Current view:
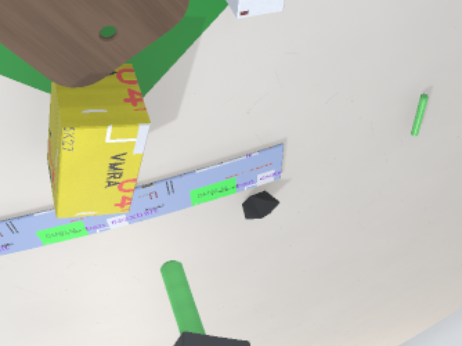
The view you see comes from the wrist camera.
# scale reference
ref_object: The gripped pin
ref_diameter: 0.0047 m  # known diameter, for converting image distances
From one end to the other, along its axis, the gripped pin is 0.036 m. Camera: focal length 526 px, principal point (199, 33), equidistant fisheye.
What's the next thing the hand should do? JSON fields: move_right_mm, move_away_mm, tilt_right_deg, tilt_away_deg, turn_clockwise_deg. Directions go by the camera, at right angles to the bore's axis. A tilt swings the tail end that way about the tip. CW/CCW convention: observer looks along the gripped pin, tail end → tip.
{"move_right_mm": 1.8, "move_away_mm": 2.2, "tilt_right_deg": 0, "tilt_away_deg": -2, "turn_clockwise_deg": 0}

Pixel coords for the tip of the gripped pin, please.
(169, 263)

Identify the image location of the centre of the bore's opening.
(108, 33)

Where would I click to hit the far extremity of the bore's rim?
(110, 39)

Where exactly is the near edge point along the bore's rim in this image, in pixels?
(106, 27)

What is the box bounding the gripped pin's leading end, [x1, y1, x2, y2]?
[162, 260, 176, 266]

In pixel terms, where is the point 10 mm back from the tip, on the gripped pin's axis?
(183, 306)

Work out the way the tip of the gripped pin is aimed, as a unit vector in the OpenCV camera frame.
[-0.30, -0.64, 0.71]

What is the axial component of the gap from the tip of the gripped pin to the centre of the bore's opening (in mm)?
79.2 mm

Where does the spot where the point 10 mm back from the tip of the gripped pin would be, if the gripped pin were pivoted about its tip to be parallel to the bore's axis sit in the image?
(183, 305)

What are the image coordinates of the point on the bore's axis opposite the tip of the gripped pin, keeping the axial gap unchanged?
(179, 265)

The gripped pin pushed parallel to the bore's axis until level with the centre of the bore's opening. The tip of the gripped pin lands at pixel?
(101, 29)
